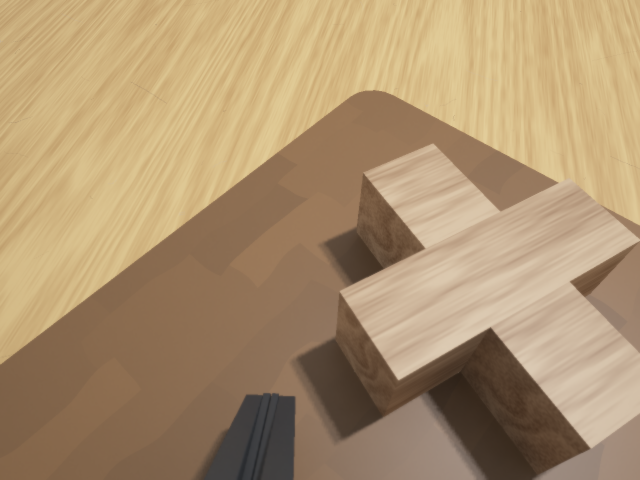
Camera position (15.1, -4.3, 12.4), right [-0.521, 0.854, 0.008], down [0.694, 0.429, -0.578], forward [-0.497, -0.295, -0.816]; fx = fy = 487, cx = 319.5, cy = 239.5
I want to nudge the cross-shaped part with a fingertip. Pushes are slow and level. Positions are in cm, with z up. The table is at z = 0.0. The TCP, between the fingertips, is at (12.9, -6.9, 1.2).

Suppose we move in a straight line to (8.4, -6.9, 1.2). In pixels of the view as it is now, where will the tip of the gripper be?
(365, 269)

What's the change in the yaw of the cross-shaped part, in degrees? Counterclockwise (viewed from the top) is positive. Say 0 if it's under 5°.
-22

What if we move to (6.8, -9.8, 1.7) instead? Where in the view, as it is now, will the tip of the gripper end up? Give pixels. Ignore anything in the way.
(306, 179)

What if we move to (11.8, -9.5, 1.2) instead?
(210, 320)
